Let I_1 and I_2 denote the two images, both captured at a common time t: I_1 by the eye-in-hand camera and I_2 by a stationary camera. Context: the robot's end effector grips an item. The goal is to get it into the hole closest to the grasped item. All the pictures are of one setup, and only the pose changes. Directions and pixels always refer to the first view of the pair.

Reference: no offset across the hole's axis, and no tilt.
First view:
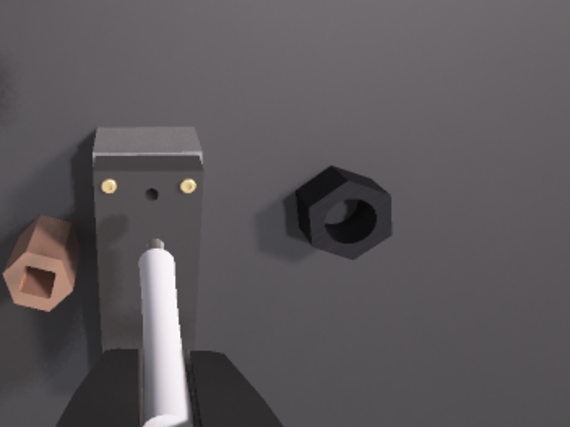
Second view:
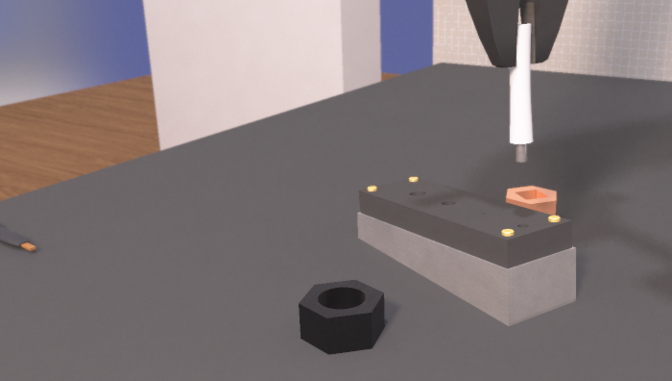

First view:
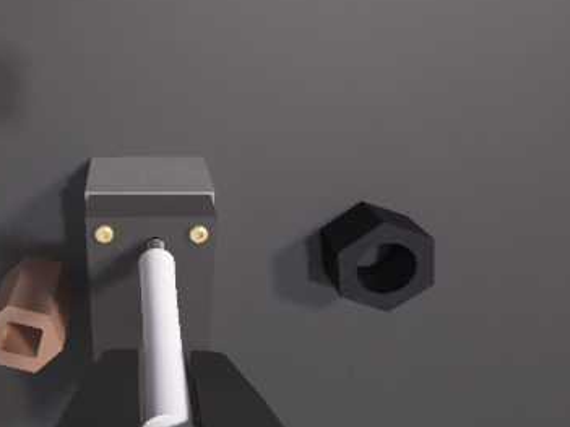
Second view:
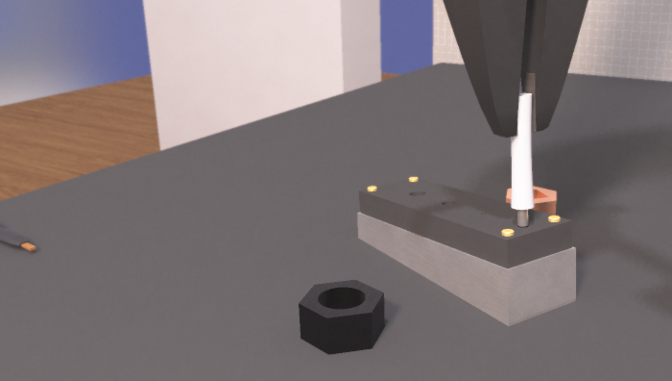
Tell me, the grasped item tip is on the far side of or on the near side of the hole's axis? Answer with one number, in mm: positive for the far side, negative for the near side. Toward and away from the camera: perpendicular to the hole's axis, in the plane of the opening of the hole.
0

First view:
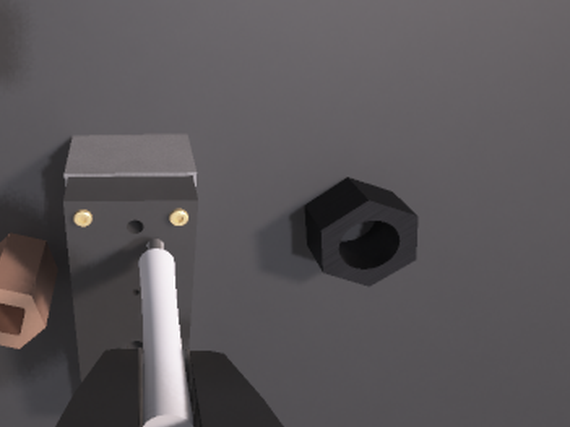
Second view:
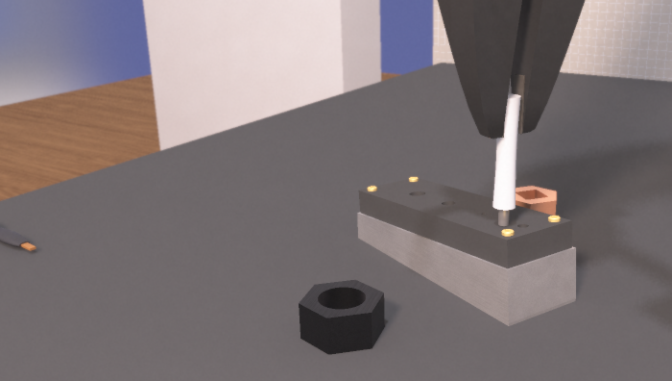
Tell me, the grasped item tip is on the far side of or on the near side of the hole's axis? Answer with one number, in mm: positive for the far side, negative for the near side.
6
